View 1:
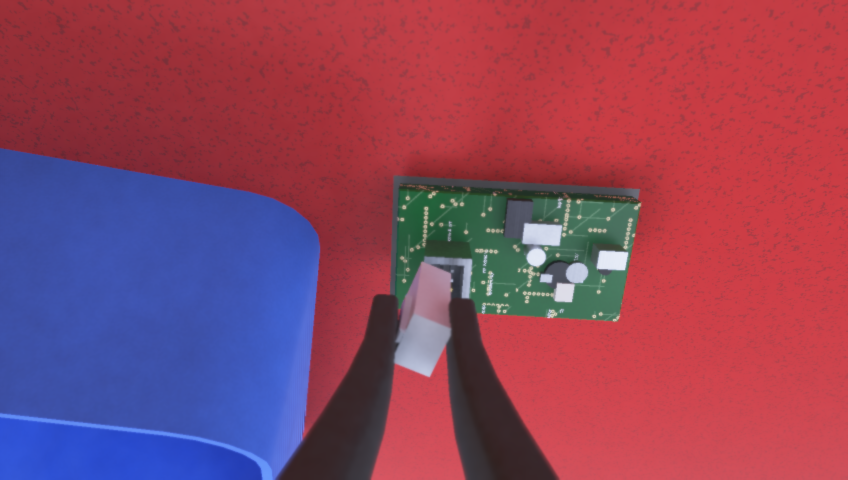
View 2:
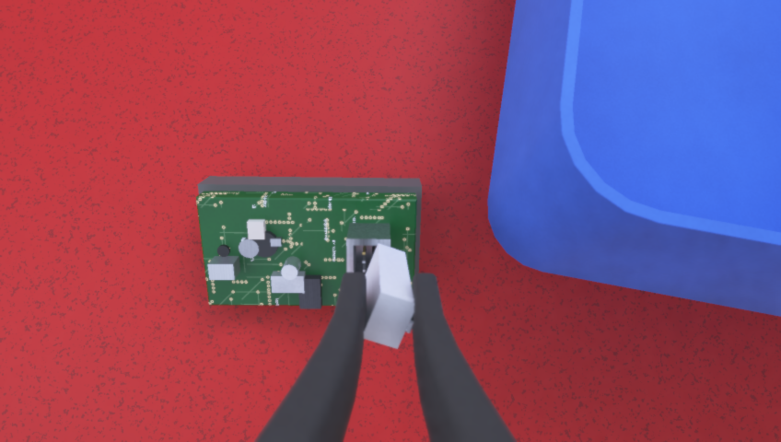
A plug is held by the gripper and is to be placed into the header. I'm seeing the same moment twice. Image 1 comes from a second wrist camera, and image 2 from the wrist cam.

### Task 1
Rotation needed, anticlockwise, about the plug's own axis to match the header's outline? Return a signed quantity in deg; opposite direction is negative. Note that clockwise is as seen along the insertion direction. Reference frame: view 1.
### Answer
20

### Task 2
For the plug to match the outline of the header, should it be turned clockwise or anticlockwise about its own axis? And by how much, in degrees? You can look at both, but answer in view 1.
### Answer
20° anticlockwise

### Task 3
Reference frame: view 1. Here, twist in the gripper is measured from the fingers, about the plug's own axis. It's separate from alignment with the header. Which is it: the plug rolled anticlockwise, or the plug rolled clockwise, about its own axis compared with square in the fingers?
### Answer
Clockwise

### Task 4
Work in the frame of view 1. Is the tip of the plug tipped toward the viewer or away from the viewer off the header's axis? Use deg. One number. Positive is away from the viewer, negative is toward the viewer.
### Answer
0

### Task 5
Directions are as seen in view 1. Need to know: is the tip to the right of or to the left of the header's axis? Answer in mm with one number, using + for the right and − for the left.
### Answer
-4

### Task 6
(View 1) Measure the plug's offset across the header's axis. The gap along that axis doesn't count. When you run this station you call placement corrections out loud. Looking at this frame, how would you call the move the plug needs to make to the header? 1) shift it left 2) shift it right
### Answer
2

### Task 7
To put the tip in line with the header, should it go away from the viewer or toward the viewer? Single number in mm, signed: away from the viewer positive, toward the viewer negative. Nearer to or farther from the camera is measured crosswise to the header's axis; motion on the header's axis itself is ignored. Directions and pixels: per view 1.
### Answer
0

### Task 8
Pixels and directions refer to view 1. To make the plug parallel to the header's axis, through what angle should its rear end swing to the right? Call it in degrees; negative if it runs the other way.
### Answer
1
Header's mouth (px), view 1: (446, 284)
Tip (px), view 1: (428, 284)
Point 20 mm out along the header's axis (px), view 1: (448, 323)
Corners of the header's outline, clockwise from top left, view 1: (431, 263), (464, 265), (461, 304), (428, 302)
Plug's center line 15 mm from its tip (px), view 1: (425, 312)
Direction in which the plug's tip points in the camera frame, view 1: [0.05, -0.32, 0.95]
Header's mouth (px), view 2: (368, 263)
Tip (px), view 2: (384, 263)
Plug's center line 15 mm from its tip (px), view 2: (386, 289)
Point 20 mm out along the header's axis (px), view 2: (365, 299)
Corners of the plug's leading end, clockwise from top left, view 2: (378, 242), (404, 251), (391, 283), (365, 274)
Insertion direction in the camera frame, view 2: [-0.02, -0.32, 0.95]
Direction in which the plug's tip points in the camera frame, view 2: [-0.04, -0.32, 0.95]
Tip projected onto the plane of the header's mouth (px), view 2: (384, 263)
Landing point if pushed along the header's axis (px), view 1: (428, 283)

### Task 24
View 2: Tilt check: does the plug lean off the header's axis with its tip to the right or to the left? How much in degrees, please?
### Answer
1° left

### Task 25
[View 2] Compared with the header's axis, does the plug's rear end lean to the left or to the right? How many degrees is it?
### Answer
1° right
